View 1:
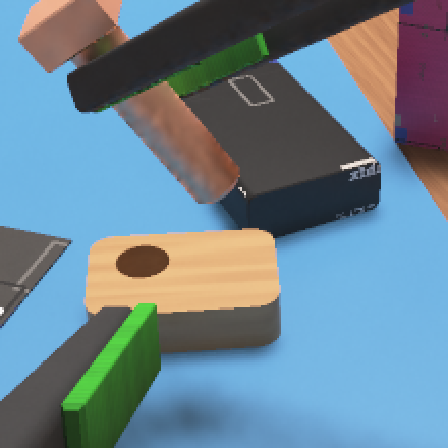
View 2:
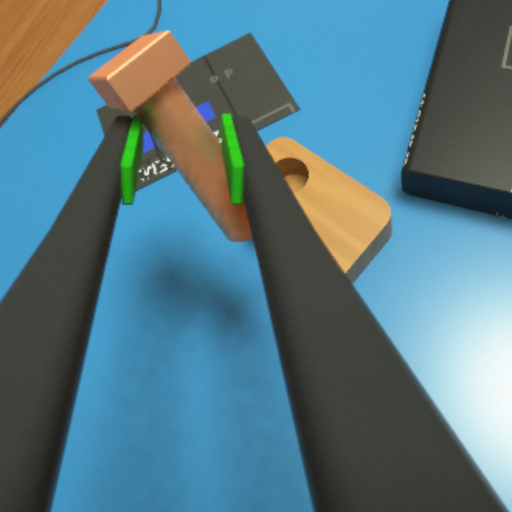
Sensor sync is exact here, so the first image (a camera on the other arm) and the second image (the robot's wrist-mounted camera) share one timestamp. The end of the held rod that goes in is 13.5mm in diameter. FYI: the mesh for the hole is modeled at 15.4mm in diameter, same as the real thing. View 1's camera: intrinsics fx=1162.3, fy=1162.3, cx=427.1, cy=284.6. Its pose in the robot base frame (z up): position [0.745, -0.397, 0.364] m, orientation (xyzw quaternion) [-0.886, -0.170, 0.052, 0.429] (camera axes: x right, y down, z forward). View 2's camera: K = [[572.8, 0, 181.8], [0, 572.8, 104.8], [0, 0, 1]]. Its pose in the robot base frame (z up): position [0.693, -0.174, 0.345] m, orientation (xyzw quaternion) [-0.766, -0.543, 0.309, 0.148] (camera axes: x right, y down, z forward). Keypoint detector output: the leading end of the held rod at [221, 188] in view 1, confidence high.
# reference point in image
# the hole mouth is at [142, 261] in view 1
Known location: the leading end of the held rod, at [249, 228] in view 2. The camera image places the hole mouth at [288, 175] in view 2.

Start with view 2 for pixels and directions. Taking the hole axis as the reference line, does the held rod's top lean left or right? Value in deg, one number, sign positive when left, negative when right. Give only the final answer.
10
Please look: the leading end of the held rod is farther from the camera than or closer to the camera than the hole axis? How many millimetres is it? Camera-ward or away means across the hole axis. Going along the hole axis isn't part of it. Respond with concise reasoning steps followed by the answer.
View 2: tip at [249, 228], hole at [288, 175]
View 1: tip at [221, 188], hole at [142, 261]
Let g be the gap along the axis, d the offset away from view 2's camera, and s the offset to the right in view 2
s ≈ -18.0 mm
In view 2 it looks -10.2 mm out along the axis: 0.49 g + 0.87 d + 0.07 s = -10.2
In view 1 it looks 15.7 mm out along the axis: 0.8 g + 0.33 d + 0.51 s = 15.7
Solving: g = 46.0 mm, d = -36.2 mm
=> closer, 36.2 mm
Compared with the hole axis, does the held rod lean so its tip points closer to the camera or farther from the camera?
closer
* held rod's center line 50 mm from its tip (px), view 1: [84, 31]
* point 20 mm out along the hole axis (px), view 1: [135, 205]
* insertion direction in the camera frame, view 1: [-0.05, 0.78, 0.63]
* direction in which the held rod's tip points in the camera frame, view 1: [0.52, 0.67, 0.53]
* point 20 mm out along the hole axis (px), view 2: [278, 148]
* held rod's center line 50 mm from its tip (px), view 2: [146, 83]
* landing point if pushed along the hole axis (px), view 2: [280, 282]
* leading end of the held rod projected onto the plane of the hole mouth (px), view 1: [231, 329]
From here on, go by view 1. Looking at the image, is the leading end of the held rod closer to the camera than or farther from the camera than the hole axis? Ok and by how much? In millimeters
closer, 33.9 mm
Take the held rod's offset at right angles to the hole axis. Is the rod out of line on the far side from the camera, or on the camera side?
On the camera side, 33.9 mm.
